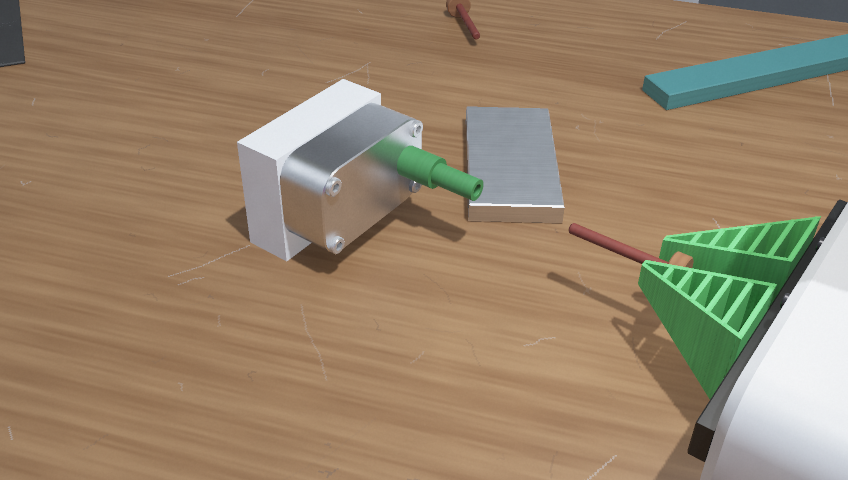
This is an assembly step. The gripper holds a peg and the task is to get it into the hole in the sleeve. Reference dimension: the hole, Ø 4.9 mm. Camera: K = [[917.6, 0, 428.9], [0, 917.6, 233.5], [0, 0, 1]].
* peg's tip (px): (570, 227)
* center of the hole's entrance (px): (477, 190)
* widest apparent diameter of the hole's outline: 13 px
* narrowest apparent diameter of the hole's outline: 5 px
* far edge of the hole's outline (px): (479, 191)
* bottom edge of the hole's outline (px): (474, 196)
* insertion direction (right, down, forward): [-0.81, -0.37, 0.45]
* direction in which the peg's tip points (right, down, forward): [-0.81, -0.37, 0.45]
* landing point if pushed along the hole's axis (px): (478, 188)
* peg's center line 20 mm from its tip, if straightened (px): (619, 248)
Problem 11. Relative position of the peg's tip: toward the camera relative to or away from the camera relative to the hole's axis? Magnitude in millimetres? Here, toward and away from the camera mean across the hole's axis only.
1 mm away
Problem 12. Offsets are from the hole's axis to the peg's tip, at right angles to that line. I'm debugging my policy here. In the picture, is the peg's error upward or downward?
Upward
